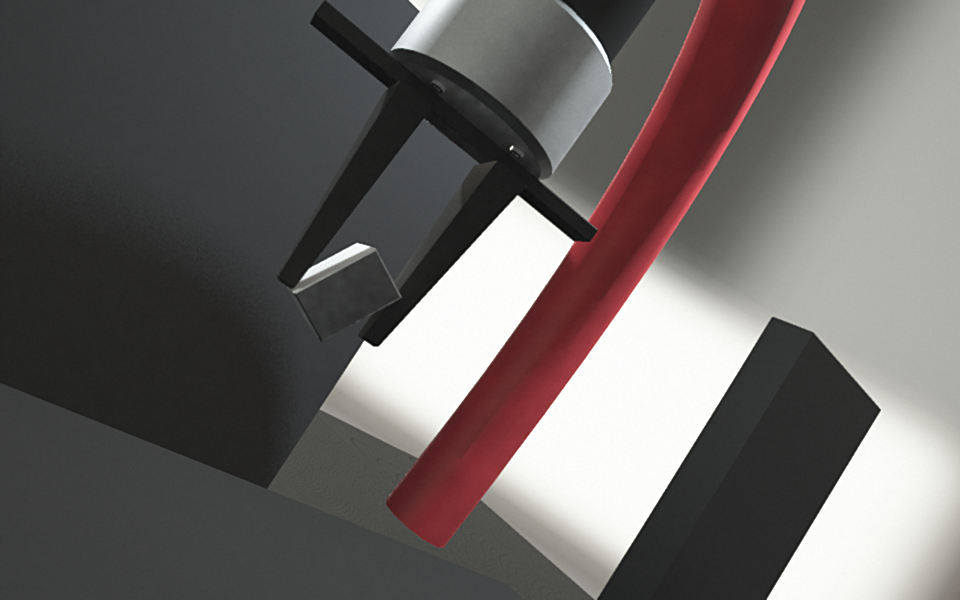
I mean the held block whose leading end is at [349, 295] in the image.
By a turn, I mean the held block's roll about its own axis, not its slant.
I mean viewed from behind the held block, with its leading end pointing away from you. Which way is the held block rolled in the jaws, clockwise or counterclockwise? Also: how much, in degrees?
counterclockwise, 25°
